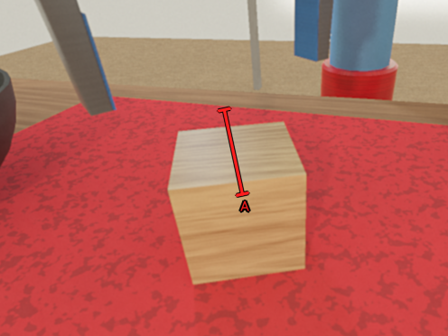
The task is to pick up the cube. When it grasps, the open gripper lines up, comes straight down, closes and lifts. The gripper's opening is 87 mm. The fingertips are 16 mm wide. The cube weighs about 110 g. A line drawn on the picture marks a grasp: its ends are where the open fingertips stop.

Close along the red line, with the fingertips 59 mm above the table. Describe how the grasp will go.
The fingers miss it, and close on air.
